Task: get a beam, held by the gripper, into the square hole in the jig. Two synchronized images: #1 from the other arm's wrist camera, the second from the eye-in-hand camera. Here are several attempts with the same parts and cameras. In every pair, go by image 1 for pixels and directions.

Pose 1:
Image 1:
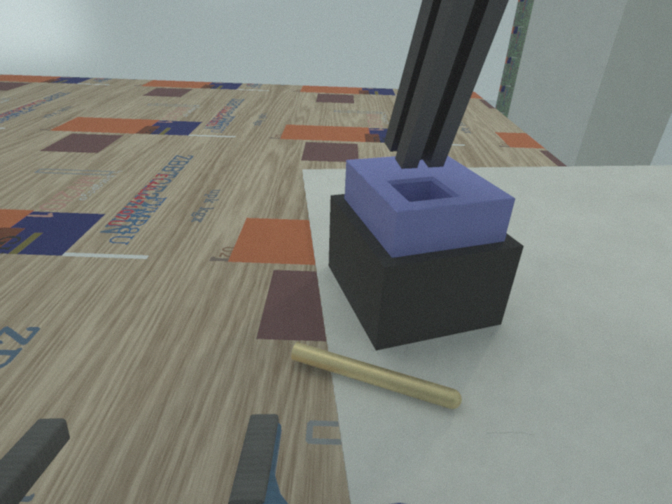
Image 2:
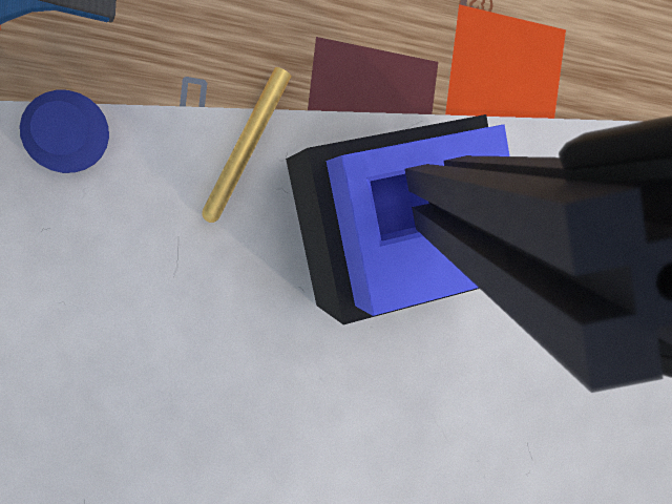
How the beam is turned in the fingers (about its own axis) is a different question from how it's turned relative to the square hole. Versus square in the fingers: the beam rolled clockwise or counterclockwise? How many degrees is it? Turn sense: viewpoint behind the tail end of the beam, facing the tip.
12 degrees clockwise
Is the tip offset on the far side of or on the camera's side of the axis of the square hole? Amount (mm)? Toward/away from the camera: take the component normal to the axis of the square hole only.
5.4 mm to the far side
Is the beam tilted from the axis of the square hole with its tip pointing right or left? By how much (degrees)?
10 degrees left
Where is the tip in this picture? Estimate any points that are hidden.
[413, 154]

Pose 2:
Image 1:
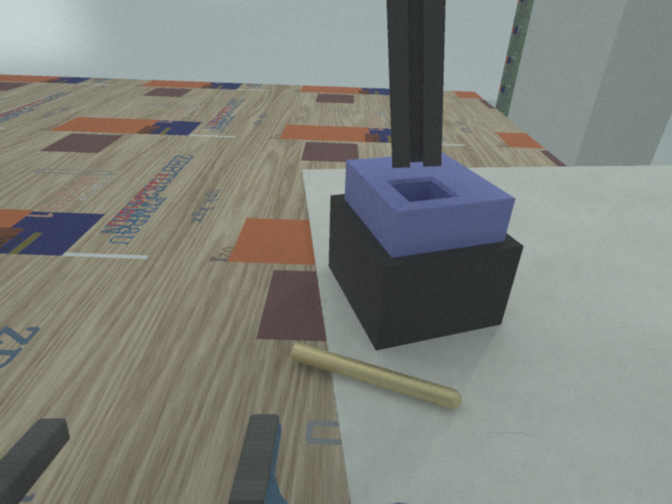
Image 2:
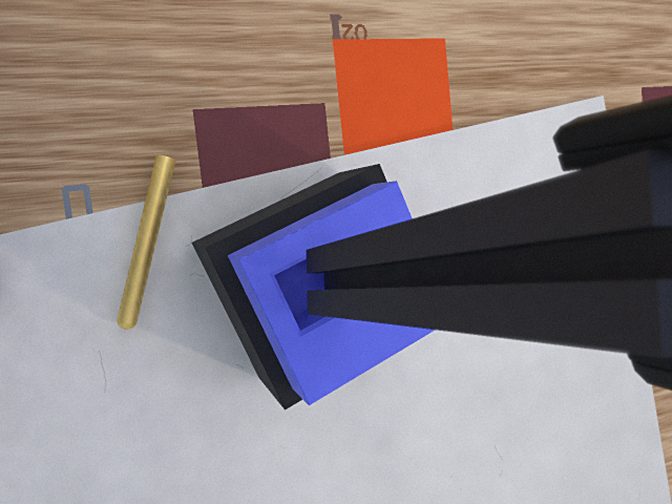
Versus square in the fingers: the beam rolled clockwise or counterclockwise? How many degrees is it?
26 degrees clockwise
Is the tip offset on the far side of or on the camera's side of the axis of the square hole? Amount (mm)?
2.9 mm to the far side
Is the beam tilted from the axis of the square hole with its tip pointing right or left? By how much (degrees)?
7 degrees right
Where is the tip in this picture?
[416, 158]

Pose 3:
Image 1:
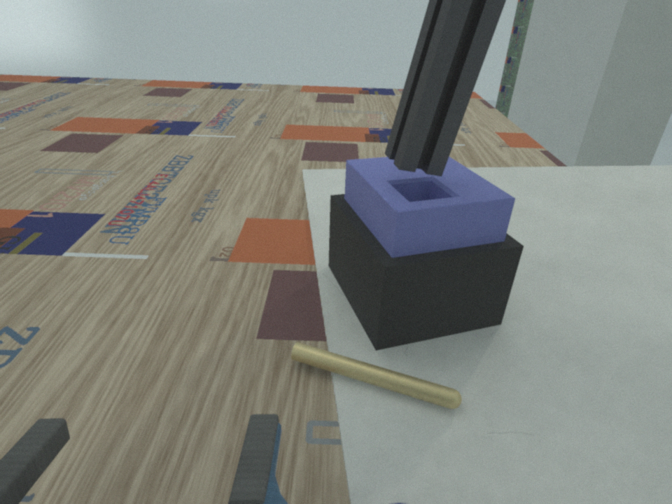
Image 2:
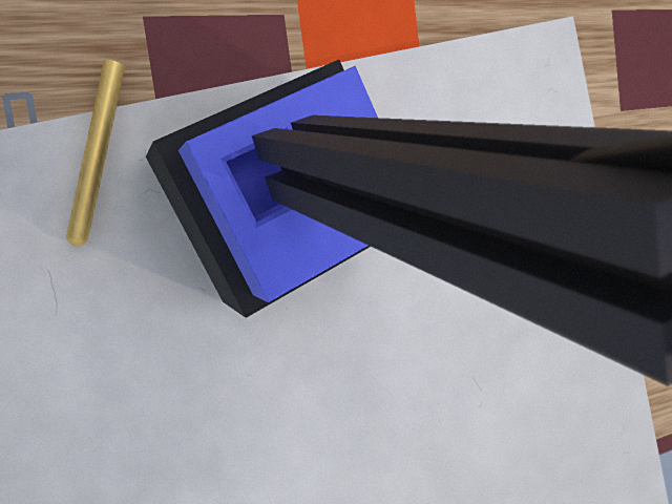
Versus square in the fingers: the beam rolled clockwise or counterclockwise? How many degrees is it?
4 degrees clockwise
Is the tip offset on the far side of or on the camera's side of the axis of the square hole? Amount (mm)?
3.8 mm to the far side
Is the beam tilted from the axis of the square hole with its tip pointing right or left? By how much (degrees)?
11 degrees left
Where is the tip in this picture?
[412, 164]

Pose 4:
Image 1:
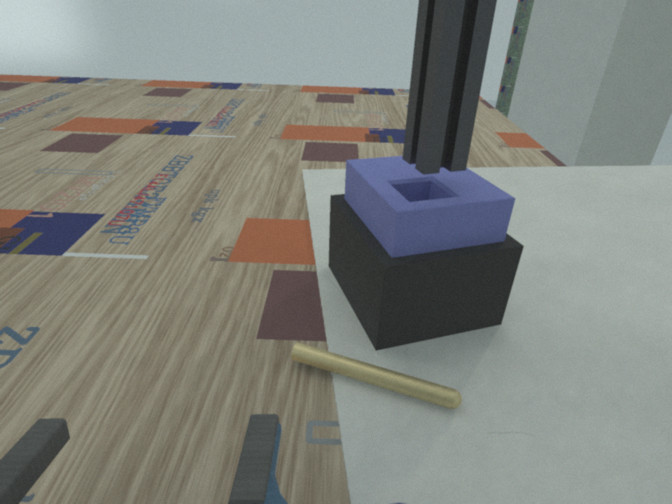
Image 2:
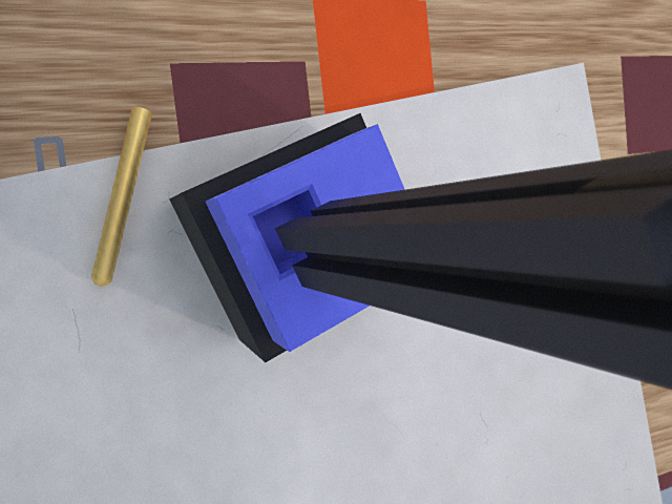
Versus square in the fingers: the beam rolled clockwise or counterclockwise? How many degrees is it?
0 degrees
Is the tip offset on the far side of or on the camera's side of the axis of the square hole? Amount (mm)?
3.8 mm to the far side
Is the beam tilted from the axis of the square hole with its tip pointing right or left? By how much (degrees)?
0 degrees
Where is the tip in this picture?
[433, 164]

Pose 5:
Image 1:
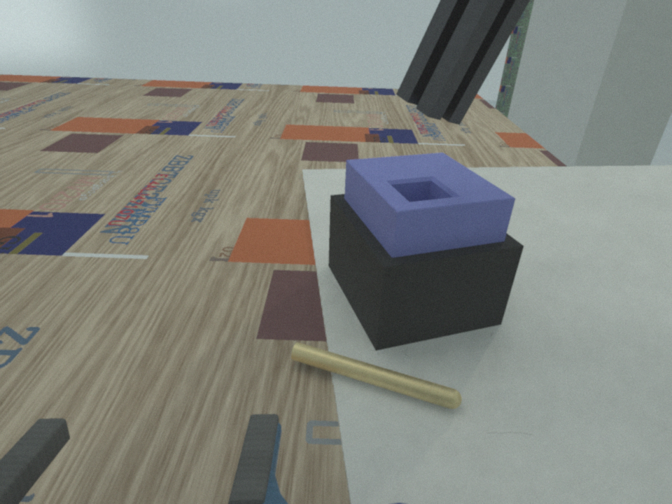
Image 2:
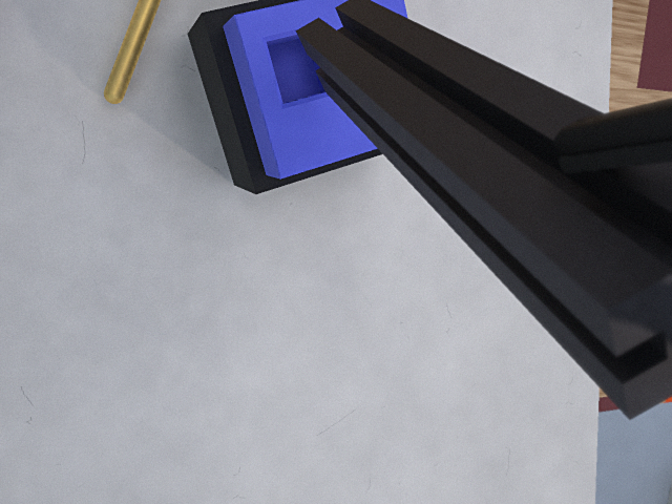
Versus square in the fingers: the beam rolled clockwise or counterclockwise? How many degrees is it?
7 degrees counterclockwise
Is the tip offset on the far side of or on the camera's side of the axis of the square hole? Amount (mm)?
0.0 mm
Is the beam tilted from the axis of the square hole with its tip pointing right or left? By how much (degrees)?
20 degrees left
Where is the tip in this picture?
[427, 109]
